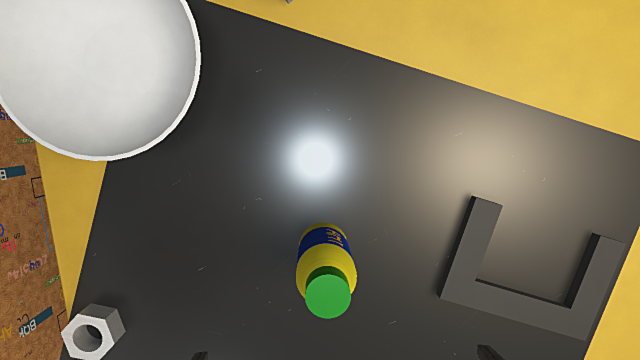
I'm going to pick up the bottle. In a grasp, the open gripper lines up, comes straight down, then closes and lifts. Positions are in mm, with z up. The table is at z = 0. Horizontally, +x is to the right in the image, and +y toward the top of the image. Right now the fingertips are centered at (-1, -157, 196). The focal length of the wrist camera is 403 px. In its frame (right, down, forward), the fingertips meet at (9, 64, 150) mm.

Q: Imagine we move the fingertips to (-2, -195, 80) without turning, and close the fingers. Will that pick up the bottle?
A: No.

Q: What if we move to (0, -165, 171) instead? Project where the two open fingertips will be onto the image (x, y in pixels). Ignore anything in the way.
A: (227, 341) and (456, 335)

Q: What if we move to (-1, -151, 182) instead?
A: (216, 323) and (464, 317)
